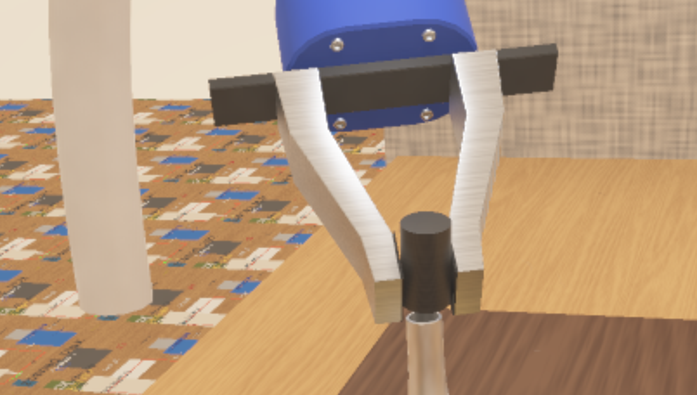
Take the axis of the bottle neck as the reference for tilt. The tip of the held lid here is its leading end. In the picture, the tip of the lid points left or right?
left

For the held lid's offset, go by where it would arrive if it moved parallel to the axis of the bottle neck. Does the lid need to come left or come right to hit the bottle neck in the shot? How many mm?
Left, 0.9 mm

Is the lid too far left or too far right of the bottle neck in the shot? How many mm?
Right, 0.9 mm

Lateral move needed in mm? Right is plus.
-0.9 mm

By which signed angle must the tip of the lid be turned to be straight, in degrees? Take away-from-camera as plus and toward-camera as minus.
-8°

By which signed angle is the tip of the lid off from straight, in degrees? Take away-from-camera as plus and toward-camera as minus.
+8°

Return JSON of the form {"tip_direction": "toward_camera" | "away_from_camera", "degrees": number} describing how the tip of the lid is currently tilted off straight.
{"tip_direction": "away_from_camera", "degrees": 8}
